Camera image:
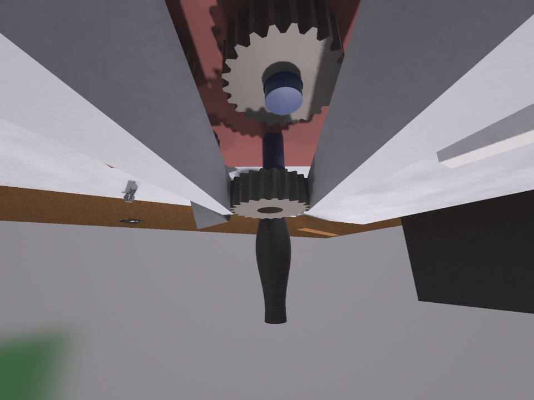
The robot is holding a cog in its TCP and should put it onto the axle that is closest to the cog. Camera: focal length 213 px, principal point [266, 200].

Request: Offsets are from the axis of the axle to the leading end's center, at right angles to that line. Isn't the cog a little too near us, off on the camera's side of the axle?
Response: Yes

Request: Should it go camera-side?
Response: No.

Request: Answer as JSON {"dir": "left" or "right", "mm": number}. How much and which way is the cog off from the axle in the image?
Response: {"dir": "left", "mm": 3}

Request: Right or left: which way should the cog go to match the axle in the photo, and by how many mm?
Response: Right, 3 mm

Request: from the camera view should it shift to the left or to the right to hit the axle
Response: to the right
